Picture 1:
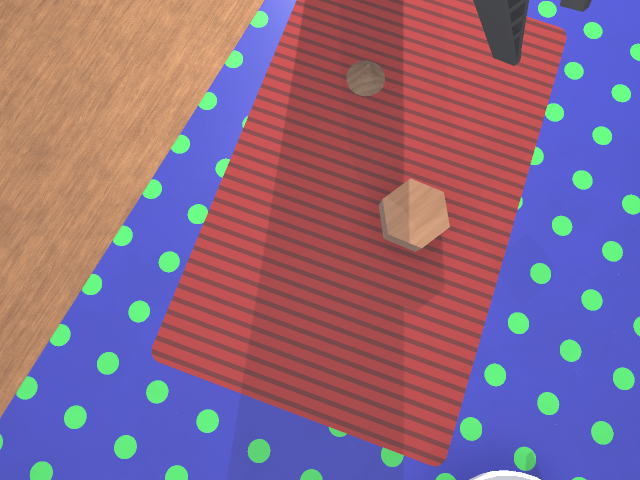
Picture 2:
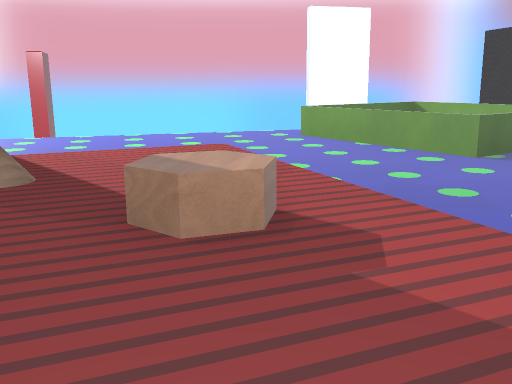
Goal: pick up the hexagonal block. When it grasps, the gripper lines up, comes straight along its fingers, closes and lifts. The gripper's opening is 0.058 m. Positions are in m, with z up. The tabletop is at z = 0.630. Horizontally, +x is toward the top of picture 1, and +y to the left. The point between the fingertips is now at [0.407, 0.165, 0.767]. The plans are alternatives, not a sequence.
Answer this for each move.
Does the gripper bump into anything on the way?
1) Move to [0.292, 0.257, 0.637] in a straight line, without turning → Yes.
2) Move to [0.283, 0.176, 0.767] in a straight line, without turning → No.
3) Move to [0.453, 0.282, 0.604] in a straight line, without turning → Yes.
